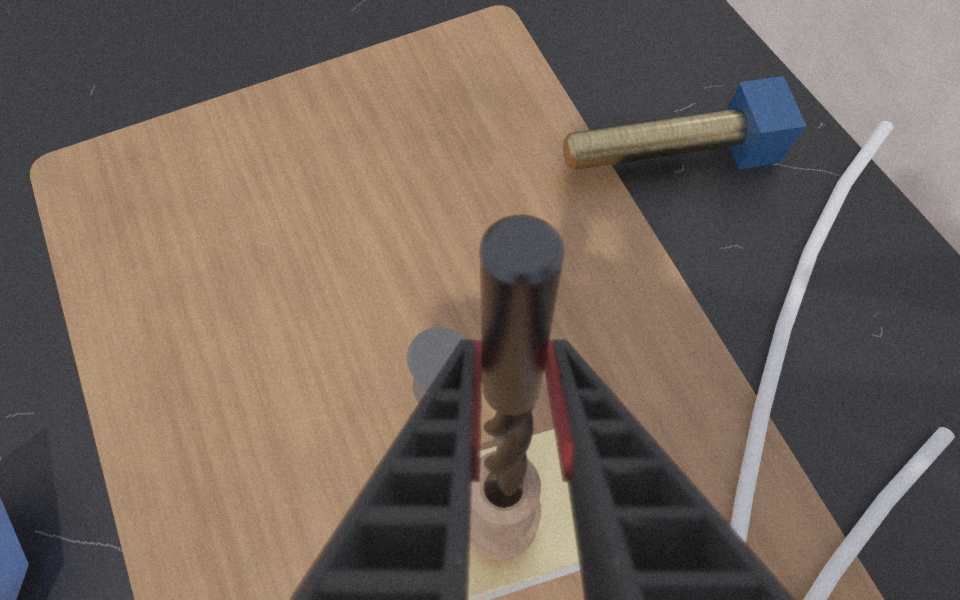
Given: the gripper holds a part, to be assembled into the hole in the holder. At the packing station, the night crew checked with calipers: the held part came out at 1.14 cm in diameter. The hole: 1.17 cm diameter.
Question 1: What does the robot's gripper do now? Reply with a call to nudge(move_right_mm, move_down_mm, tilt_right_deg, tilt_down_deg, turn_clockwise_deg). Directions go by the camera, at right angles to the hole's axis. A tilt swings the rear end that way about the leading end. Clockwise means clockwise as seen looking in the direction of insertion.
nudge(0.0, 0.0, 0, 0, 0)
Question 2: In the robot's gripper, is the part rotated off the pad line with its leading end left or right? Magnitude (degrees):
0°
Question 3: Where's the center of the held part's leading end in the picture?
(504, 475)
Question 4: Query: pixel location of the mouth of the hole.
(503, 486)
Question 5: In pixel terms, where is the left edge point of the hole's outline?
(483, 486)
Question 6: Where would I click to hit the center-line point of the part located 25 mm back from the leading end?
(506, 448)
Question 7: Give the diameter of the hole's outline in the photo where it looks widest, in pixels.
41
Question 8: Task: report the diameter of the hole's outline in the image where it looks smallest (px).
40
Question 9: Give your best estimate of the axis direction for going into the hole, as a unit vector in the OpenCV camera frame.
[0.01, 0.49, 0.87]
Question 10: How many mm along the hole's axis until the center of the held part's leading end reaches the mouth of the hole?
Hard to tell when looking along the axis: probably 0 to 16 mm. A side view would help.
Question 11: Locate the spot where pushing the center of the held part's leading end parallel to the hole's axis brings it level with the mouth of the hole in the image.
(503, 486)
